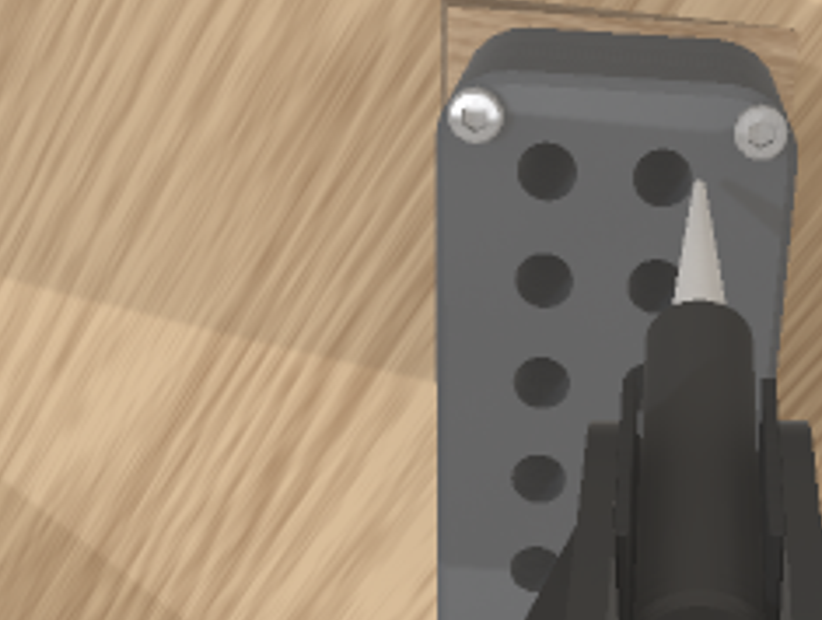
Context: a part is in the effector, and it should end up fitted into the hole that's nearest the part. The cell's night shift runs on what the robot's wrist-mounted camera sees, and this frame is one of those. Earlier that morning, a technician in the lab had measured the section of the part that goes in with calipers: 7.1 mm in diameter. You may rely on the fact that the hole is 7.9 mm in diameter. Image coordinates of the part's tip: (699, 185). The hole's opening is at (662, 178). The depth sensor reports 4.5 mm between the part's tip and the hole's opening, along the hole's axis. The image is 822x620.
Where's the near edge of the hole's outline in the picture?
(660, 149)
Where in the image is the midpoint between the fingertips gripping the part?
(699, 459)
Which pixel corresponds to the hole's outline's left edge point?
(633, 181)
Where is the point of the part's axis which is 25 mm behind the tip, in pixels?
(699, 306)
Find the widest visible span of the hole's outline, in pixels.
60 px
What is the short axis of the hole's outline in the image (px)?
58 px
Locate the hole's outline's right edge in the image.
(692, 176)
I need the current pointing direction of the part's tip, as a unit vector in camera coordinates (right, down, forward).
[0.00, -0.66, 0.75]
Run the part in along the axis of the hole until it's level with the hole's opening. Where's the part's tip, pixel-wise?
(698, 175)
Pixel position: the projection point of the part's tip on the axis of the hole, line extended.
(663, 188)
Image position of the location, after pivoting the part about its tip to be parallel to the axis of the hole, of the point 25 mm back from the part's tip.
(707, 248)
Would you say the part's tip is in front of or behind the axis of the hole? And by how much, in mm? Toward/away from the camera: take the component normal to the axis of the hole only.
0.0 mm
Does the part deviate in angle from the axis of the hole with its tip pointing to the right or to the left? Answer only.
right
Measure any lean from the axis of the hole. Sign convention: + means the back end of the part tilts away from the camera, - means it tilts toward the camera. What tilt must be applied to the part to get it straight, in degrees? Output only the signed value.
-17
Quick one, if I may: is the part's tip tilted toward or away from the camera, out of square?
Toward
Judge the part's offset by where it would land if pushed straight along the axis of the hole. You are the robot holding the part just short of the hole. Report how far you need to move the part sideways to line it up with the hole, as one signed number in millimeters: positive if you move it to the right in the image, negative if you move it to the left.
-4.7 mm
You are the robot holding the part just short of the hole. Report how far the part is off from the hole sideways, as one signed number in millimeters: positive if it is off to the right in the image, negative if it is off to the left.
+4.7 mm
